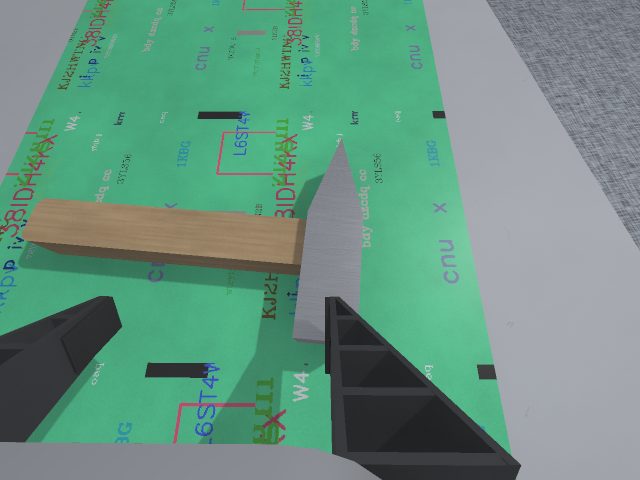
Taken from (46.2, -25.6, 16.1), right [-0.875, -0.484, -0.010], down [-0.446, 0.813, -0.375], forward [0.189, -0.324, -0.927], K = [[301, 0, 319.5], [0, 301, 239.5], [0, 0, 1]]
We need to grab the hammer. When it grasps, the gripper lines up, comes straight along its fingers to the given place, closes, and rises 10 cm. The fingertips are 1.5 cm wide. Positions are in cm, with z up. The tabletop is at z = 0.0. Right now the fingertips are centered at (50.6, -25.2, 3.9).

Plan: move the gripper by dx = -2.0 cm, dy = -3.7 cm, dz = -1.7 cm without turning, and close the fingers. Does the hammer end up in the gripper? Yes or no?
Yes

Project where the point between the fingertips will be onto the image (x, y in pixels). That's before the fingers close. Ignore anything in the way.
(312, 268)

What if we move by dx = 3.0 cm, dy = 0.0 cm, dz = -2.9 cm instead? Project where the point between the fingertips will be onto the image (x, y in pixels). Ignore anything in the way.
(191, 291)
